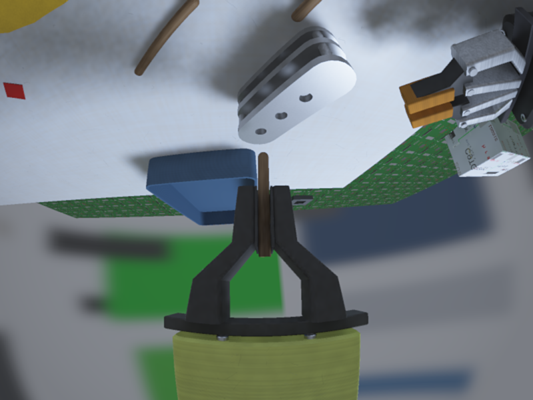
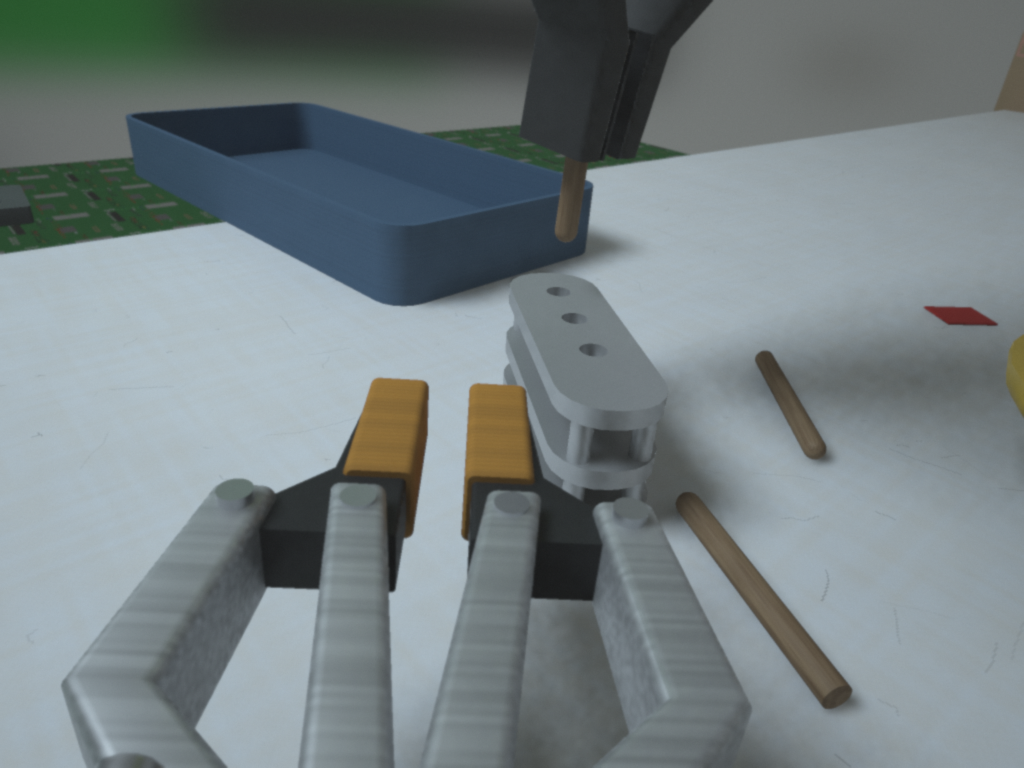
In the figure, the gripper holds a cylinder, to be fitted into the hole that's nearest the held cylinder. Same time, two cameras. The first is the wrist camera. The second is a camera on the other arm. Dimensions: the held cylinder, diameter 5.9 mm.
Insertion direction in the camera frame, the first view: [-0.08, -0.96, 0.27]
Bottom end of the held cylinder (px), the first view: (263, 152)
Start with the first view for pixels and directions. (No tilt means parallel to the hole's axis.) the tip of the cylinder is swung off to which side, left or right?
right
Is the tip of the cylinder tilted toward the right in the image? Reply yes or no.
yes
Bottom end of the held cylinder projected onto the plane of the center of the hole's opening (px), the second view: (559, 292)
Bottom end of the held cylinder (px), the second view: (564, 241)
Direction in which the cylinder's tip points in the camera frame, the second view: [-0.11, 0.89, 0.44]
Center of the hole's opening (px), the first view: (260, 131)
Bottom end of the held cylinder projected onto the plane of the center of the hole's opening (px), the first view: (261, 131)
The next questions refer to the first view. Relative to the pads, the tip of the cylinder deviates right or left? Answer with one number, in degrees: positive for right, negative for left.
0.0
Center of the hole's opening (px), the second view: (558, 291)
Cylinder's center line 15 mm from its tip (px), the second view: (573, 184)
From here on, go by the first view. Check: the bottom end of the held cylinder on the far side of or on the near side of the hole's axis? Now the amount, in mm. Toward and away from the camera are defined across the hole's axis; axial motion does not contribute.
0 mm
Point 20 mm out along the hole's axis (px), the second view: (566, 220)
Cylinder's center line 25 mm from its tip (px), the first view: (263, 196)
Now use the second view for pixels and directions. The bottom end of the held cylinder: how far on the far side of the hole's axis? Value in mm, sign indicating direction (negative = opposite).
0
